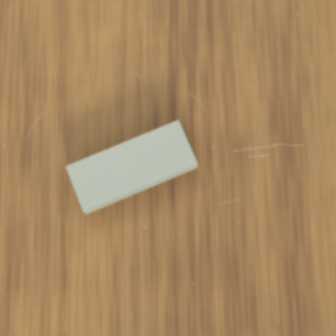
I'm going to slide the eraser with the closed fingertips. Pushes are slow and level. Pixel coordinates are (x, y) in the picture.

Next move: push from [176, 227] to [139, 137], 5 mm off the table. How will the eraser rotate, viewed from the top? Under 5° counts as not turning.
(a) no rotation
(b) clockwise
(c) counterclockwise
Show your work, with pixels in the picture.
In the picture, it goes mostly up.
The center of mass is at [132, 167].
The push's line passes right of the center of mass.
Pushing up, right of the center of mass, turns it counterclockwise.
Answer: c
